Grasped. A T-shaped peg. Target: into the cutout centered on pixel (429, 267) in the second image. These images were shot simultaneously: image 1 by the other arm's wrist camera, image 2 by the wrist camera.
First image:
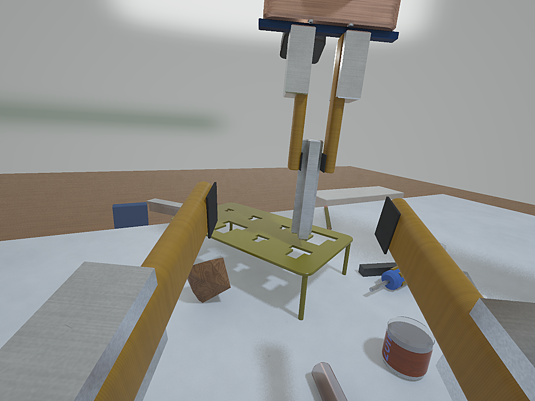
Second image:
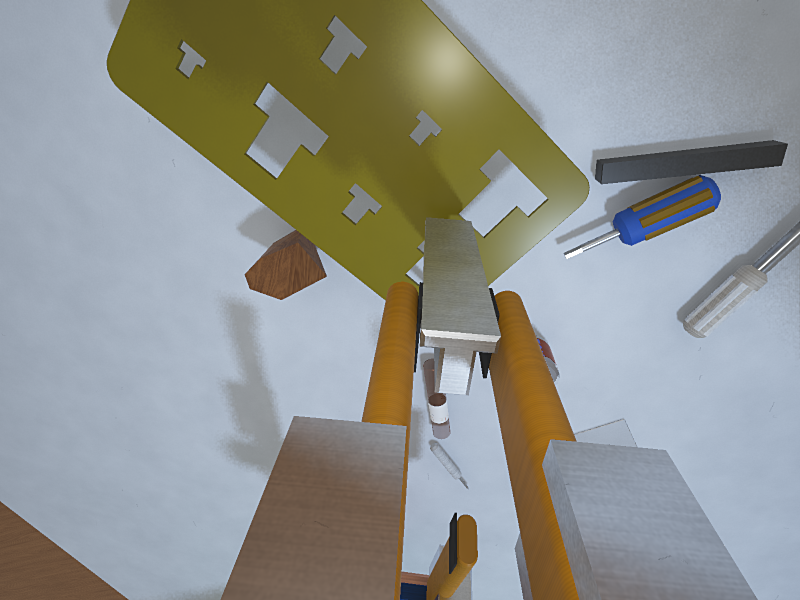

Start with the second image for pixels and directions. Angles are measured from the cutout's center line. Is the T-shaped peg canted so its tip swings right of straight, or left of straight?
Left

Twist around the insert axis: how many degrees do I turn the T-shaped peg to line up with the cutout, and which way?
37.4°, clockwise

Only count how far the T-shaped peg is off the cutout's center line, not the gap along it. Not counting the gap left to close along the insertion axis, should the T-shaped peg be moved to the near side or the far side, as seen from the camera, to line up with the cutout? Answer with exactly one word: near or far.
far

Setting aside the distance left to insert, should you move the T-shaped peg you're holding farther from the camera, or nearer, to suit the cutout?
Farther

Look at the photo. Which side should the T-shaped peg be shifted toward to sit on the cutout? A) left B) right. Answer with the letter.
A

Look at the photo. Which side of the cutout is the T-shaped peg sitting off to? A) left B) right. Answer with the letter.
B
